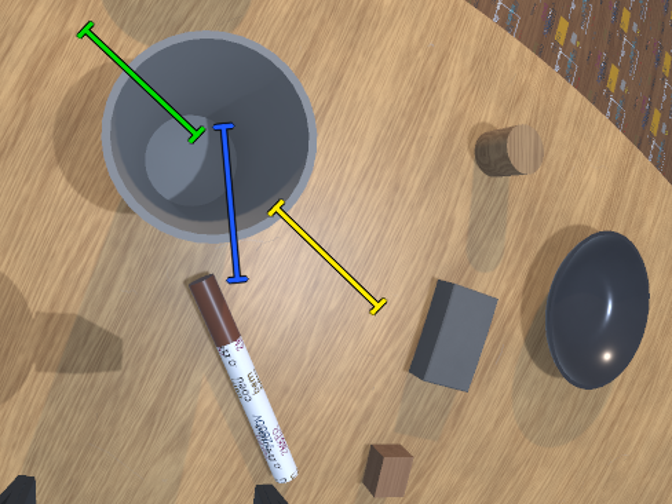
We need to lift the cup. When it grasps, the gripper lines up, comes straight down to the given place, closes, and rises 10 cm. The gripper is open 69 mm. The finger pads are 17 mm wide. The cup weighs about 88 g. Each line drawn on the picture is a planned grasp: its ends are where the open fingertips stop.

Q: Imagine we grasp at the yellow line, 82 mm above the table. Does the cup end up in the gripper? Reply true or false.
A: false
